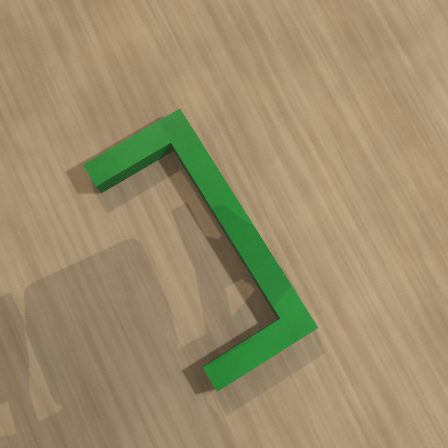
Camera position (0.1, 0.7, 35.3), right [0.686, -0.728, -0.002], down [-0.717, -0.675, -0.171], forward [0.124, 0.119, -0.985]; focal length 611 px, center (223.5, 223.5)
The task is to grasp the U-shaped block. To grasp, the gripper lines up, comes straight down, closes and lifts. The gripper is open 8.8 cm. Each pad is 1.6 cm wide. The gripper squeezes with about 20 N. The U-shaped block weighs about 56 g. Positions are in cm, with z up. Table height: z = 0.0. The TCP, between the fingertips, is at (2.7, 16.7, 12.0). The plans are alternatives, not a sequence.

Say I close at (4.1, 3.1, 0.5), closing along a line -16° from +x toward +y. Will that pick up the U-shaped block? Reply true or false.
true

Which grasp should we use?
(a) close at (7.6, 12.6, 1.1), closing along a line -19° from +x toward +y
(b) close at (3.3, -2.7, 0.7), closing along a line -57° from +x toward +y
(b)

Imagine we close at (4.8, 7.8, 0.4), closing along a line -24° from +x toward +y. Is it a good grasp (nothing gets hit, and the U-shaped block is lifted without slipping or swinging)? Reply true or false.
true

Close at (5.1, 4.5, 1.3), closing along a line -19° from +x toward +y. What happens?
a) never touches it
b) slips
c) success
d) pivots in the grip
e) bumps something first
c

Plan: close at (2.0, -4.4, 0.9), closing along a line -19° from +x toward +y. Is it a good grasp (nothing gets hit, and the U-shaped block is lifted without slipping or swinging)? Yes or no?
No

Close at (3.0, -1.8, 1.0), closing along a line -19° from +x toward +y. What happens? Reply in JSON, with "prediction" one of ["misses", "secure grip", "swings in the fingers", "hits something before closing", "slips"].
{"prediction": "hits something before closing"}
